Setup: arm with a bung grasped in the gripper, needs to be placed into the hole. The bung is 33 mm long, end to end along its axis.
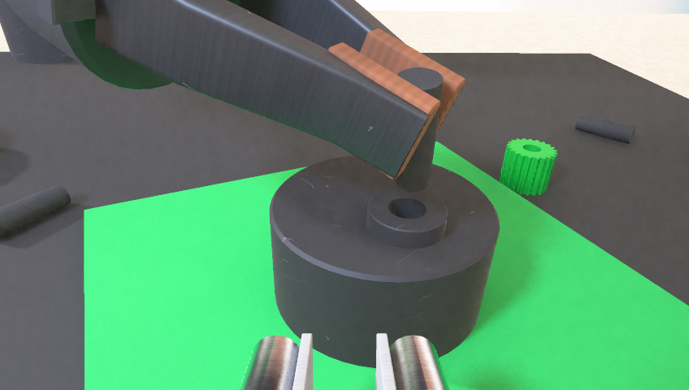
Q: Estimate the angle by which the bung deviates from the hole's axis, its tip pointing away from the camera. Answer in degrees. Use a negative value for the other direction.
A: 11
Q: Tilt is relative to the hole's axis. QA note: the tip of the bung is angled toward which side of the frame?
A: Right
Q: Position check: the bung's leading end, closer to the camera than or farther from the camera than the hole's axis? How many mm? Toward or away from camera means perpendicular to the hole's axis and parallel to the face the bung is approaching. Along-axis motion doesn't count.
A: Farther, 1.7 mm
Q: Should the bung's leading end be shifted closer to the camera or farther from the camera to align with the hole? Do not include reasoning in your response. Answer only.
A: Closer
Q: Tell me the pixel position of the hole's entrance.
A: [407, 208]
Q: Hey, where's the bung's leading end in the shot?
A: [412, 180]
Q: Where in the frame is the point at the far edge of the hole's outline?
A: [408, 198]
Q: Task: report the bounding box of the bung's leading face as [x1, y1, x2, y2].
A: [395, 170, 429, 192]
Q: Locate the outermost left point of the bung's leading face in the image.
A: [395, 179]
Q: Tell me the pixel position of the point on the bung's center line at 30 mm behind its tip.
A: [418, 89]
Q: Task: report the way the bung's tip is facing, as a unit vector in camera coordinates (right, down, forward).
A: [0.05, 0.74, 0.67]
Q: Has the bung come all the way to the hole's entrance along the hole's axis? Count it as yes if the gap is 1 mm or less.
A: No
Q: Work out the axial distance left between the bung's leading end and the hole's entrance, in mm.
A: 8.5 mm
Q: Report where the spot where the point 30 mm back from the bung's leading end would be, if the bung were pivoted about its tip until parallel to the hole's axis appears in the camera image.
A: [424, 80]
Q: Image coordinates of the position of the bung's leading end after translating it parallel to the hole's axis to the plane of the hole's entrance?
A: [409, 205]
